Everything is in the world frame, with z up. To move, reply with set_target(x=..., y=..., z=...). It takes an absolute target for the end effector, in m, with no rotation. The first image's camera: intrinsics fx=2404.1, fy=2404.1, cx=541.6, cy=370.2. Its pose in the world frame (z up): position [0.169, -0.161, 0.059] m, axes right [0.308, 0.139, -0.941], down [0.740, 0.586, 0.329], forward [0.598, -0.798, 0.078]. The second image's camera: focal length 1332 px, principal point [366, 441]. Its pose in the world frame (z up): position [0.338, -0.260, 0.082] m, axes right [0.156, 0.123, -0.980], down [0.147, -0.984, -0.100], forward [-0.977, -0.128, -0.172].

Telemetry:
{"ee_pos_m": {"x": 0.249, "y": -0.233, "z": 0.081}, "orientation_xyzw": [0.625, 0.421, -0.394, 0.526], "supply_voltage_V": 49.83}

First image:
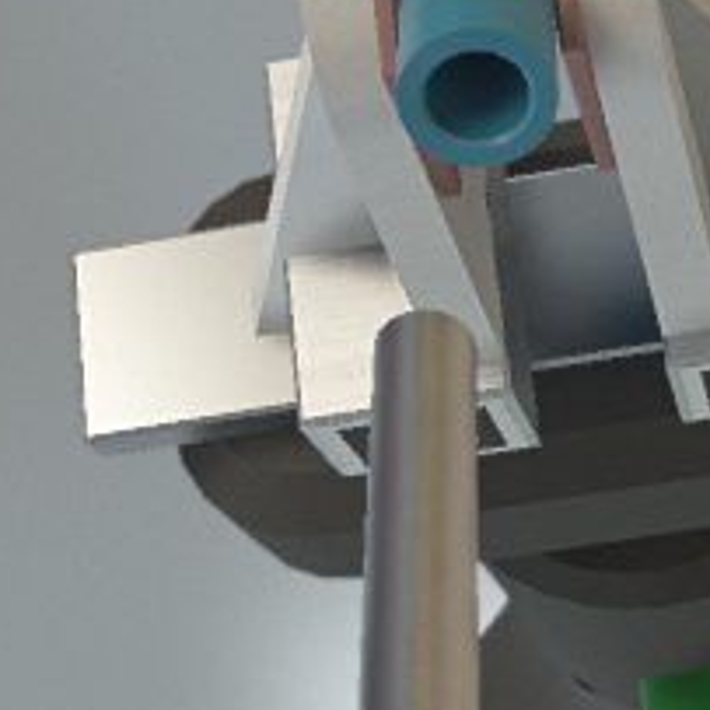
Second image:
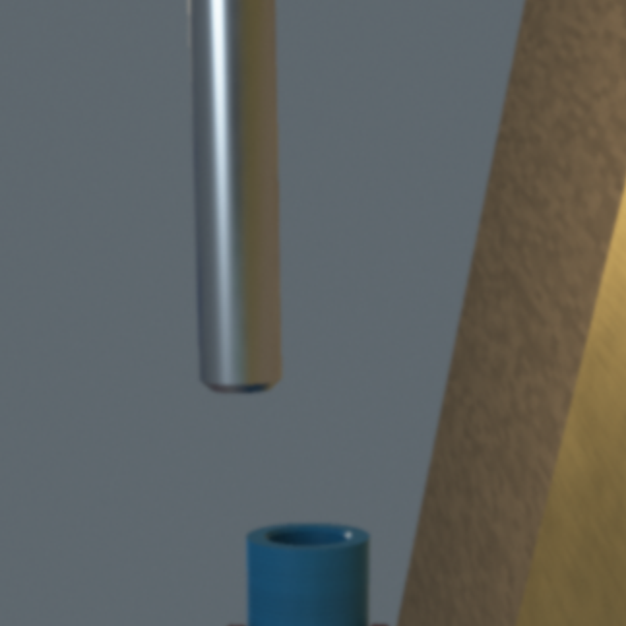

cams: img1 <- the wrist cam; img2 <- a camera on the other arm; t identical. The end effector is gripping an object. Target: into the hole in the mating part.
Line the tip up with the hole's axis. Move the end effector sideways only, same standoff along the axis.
set_target(x=0.242, y=-0.232, z=0.076)
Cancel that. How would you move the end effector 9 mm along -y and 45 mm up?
set_target(x=0.249, y=-0.242, z=0.126)
